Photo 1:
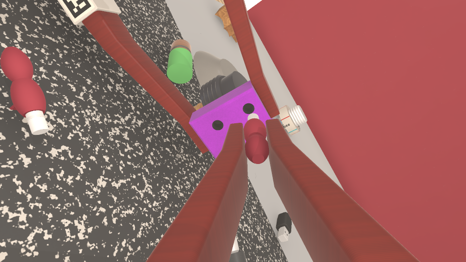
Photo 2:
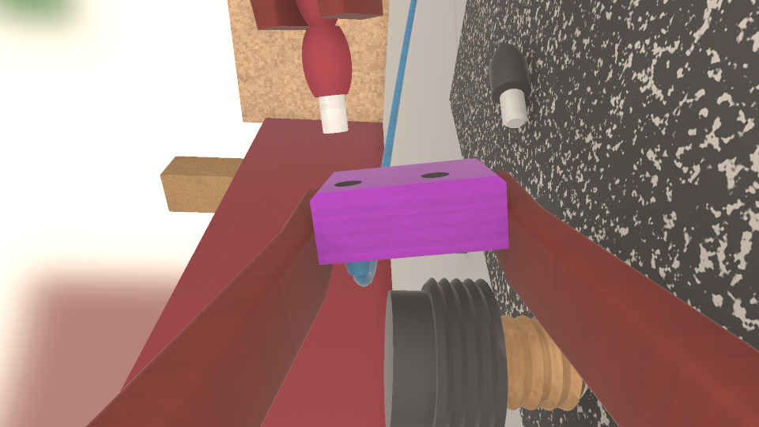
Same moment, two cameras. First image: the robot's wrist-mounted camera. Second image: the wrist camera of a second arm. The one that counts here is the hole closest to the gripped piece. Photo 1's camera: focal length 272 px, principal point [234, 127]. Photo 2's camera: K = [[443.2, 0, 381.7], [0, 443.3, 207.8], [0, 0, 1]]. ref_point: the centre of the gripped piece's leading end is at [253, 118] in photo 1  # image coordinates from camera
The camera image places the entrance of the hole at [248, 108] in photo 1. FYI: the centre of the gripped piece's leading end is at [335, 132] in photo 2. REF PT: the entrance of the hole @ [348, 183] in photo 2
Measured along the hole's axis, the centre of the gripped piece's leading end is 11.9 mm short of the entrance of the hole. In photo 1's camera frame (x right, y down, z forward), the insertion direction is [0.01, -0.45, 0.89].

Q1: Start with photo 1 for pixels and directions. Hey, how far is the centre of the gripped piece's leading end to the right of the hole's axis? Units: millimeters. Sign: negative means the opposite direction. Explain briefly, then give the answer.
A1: Tip at [253, 118], hole at [248, 108]
Gap along the axis ≈ 11.9 mm
Pushed straight in, it lands at [252, 109]
Its miss has a component of 3.3 px to the right
Scale that way ≈ 1.81 px/mm
Offset = 3.3 / 1.81 = 1.8 mm
So: 1.8

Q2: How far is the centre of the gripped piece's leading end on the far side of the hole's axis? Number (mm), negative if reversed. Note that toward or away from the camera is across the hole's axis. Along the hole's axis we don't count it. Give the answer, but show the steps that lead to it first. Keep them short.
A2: Photo 1: tip at [253, 118], hole at [248, 108]
Photo 2: tip at [335, 132], hole at [348, 183]
Let g be the gap along the axis, d the offset away from photo 1's camera, and s the offset to the right in photo 1
s ≈ 1.8 mm
In photo 1 it looks 5.1 mm out along the axis: 0.39 g + 0.92 d - 0.01 s = 5.1
In photo 2 it looks 12.0 mm out along the axis: 0.98 g + 0.15 d + 0.09 s = 12.0
Solving: g = 12.0 mm, d = 0.5 mm
So: 0.5
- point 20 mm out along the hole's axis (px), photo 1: [250, 124]
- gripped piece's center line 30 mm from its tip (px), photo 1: [256, 148]
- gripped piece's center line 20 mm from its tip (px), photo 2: [324, 39]
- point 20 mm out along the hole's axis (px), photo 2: [337, 95]
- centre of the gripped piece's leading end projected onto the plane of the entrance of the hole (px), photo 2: [342, 183]

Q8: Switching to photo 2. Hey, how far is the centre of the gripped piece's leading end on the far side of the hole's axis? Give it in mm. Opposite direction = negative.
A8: 1.4
